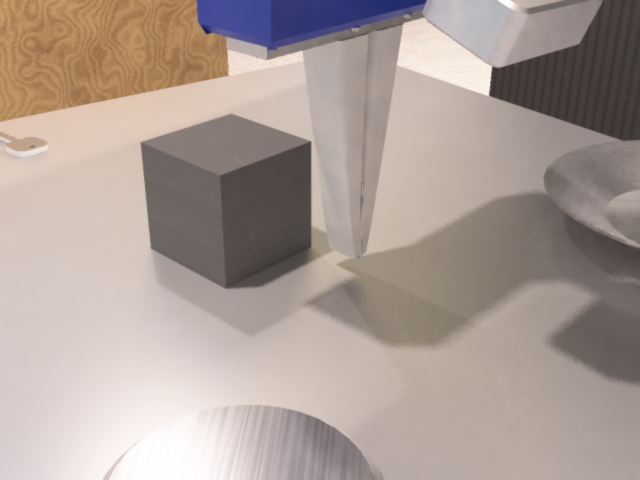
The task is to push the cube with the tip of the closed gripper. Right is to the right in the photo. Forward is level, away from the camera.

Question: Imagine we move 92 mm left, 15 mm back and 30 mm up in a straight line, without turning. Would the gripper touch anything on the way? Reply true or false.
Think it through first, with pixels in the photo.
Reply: Path of the gripper's tip: (347, 252) to (150, 209)
Height above the table: 9 mm to 40 mm
After 34 mm, a finger hits the cube at (251, 163).
Answer: true
